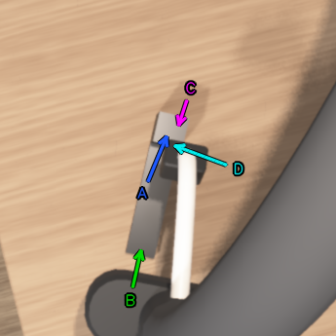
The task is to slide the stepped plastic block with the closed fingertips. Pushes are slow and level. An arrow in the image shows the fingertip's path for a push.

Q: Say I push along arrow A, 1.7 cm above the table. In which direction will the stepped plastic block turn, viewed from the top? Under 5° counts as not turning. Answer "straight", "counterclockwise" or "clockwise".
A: straight
